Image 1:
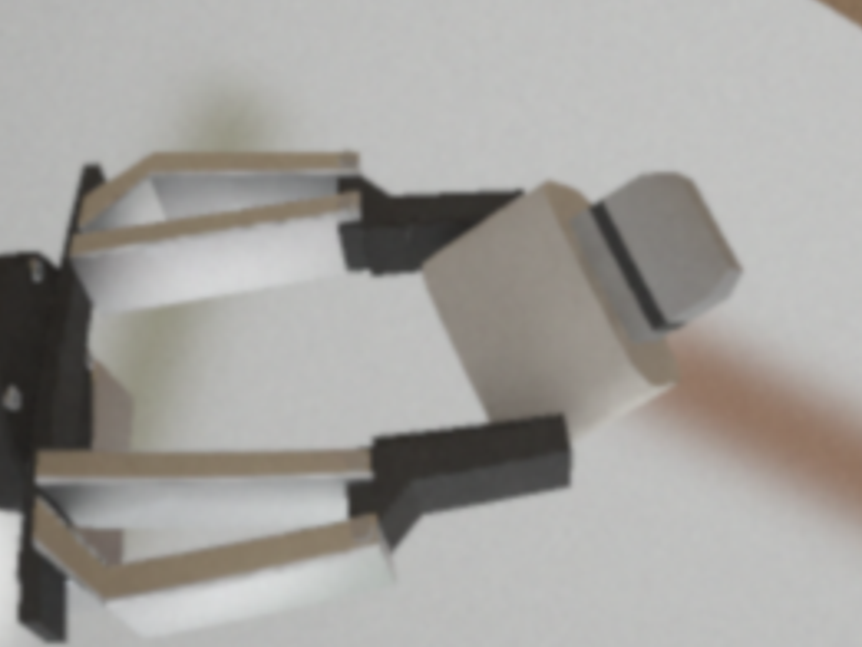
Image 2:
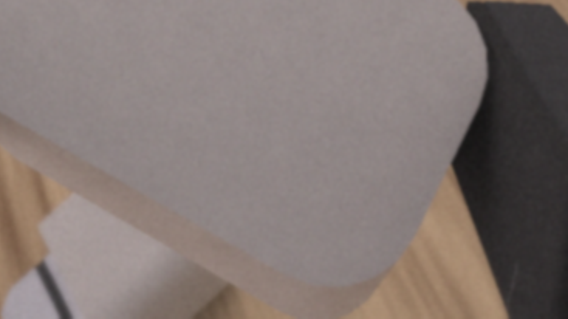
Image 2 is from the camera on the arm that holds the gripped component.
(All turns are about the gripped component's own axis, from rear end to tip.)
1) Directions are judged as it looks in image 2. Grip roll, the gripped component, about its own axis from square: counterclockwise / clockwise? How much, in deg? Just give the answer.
26° clockwise
